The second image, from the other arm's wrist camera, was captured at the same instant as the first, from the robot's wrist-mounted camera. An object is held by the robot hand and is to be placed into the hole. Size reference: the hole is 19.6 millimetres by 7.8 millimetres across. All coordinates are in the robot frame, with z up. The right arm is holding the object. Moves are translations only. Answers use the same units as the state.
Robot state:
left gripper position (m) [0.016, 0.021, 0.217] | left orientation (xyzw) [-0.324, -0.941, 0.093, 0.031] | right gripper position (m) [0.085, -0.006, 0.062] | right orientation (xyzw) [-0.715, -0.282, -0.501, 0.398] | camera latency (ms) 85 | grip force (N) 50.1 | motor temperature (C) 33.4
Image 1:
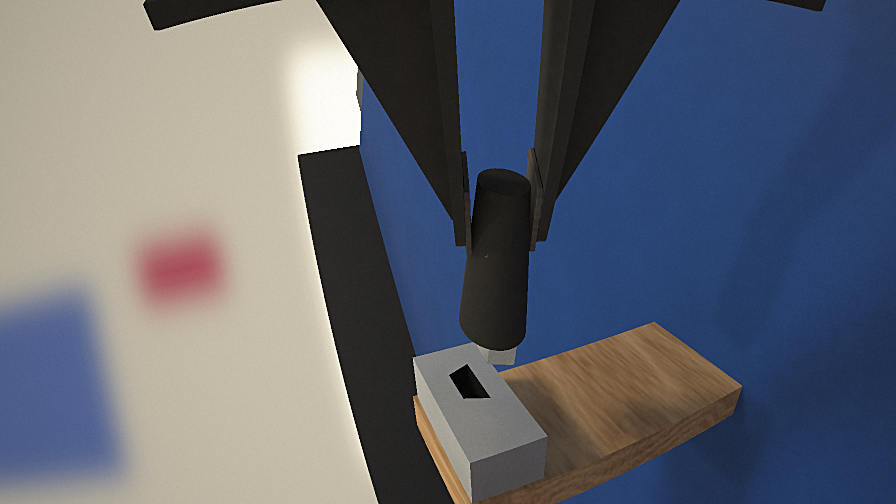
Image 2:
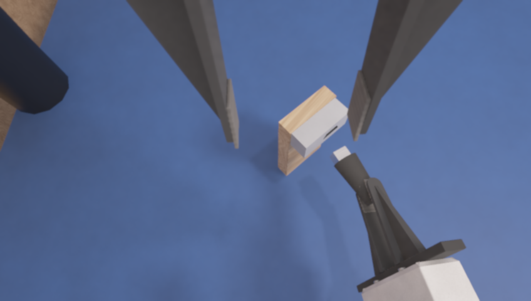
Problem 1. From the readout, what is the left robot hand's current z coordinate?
0.217
